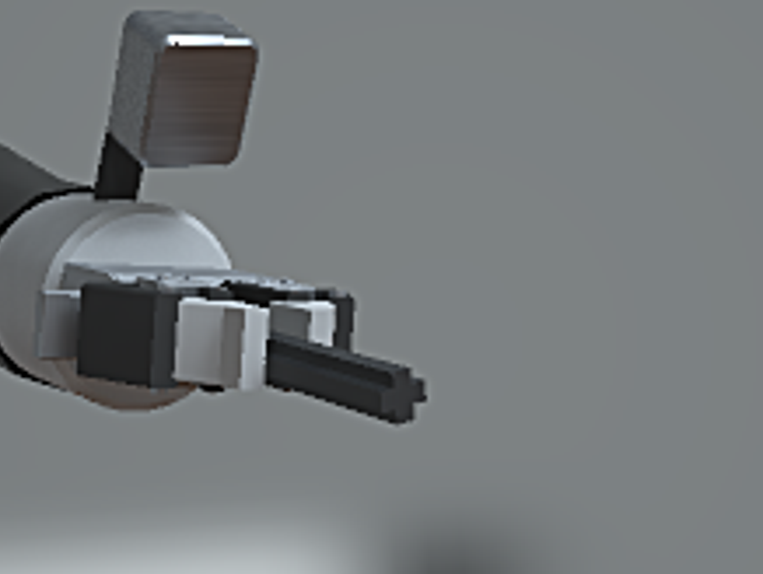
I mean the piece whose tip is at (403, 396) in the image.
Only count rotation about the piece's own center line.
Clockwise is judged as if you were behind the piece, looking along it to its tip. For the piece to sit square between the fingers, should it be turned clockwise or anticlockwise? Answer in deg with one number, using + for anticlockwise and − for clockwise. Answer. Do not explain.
12
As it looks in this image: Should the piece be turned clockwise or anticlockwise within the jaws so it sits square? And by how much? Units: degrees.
12° clockwise
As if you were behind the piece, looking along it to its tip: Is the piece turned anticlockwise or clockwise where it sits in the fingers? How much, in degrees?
12° clockwise
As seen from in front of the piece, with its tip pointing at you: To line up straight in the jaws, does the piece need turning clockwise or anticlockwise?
Clockwise
